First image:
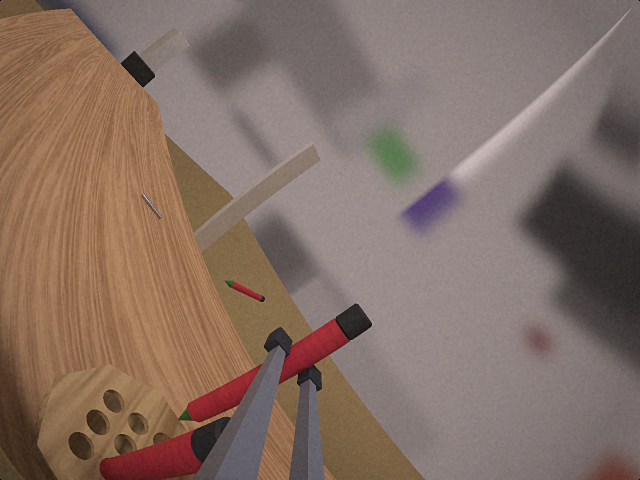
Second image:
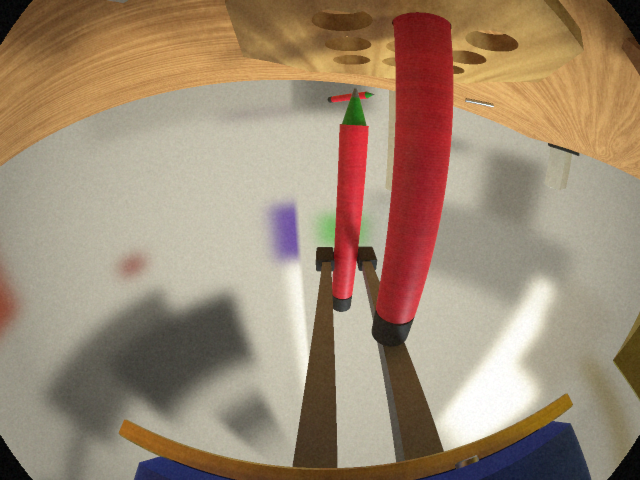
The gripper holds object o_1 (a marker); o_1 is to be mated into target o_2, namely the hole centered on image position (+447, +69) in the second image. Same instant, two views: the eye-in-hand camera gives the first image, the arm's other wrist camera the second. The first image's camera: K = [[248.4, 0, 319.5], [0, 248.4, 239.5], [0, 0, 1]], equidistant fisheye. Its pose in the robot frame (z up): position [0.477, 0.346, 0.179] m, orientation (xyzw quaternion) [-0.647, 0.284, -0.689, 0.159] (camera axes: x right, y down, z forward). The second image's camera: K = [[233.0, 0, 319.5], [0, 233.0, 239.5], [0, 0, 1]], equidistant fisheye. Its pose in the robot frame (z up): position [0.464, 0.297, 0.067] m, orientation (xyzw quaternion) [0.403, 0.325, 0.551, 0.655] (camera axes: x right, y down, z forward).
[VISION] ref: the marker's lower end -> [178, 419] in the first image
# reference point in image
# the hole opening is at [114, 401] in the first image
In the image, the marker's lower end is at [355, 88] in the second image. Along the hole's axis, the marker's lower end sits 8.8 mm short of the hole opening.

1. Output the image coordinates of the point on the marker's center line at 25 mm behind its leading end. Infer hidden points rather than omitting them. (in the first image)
[205, 407]
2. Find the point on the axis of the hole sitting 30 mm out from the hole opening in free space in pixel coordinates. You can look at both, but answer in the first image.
[136, 385]
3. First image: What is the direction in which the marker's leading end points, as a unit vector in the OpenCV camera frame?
[-0.82, 0.57, -0.04]
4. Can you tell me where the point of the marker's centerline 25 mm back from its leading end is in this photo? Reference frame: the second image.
[353, 142]
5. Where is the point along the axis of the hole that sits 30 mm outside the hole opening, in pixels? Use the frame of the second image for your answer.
[444, 143]
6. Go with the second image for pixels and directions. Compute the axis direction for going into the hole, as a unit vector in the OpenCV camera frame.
[-0.02, -0.89, -0.46]
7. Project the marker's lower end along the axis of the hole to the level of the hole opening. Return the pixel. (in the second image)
[355, 70]
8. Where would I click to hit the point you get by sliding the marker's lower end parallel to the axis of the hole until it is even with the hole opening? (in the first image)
[171, 422]
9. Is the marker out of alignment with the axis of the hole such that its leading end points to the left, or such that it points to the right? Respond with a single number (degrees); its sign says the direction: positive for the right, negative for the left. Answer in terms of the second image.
2
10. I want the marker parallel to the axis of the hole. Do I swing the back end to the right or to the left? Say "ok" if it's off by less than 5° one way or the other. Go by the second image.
ok
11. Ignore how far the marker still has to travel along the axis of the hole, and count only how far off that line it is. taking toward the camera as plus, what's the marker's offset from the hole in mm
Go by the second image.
-12.2 mm
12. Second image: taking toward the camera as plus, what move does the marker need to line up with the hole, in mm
+12.2 mm
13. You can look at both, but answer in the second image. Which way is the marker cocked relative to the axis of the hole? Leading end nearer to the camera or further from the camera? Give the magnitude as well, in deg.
2° nearer
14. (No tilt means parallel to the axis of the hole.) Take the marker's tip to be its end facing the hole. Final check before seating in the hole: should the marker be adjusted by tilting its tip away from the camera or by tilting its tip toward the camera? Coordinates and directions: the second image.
It should be adjusted by tilting its tip 2° away from the camera.
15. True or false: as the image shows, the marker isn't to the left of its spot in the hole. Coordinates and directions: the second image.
False
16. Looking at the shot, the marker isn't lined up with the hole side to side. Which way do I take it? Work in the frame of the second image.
Right
